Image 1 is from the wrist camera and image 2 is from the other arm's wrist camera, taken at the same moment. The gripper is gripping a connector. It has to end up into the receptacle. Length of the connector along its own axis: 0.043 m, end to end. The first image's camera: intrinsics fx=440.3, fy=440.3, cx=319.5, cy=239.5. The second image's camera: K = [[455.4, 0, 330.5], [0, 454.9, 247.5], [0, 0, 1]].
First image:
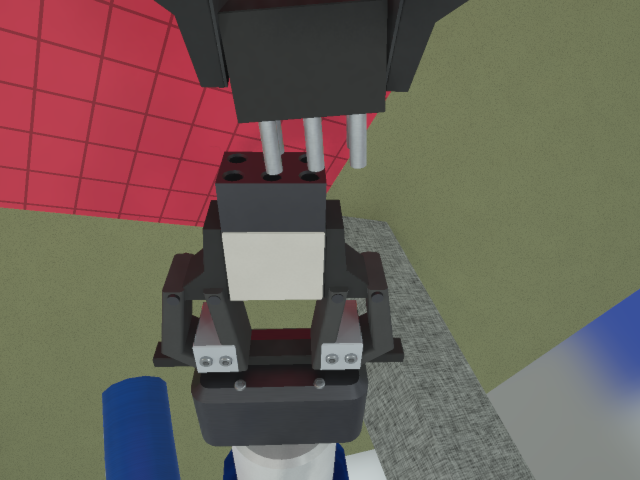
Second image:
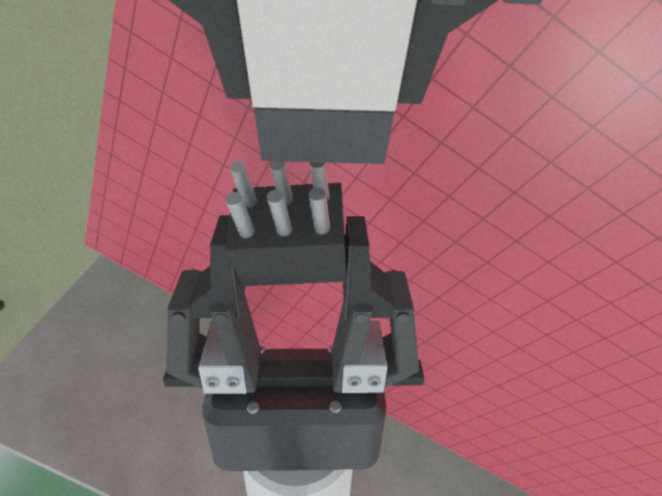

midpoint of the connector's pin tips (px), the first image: [315, 158]
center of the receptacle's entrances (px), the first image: [272, 166]
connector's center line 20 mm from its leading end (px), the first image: [310, 90]
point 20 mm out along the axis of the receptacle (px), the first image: [270, 106]
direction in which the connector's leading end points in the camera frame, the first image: [0.07, 0.79, 0.60]
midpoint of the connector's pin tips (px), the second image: [276, 179]
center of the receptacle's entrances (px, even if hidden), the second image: [323, 133]
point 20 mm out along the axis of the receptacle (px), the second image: [322, 178]
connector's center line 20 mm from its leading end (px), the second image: [286, 219]
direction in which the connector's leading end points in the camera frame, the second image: [-0.07, -0.52, -0.85]
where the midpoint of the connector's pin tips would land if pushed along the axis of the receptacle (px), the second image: [274, 160]
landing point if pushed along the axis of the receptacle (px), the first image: [315, 182]
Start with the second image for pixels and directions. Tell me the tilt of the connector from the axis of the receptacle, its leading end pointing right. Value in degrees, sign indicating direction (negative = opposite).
-6
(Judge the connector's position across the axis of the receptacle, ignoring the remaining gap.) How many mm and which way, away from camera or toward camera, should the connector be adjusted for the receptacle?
10 mm away from the camera.
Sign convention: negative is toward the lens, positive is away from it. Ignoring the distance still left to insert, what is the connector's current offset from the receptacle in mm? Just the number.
-10
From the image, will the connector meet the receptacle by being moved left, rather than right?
No
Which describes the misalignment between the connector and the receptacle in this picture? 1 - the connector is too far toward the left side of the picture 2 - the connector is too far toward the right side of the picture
1
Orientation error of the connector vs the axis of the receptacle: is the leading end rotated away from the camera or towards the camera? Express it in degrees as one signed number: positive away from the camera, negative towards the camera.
1
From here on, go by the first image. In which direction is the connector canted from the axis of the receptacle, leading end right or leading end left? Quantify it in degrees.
6° right
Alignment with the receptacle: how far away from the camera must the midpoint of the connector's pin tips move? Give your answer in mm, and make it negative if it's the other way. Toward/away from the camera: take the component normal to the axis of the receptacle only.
11
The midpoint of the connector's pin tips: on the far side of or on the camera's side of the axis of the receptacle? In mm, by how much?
11 mm to the camera's side
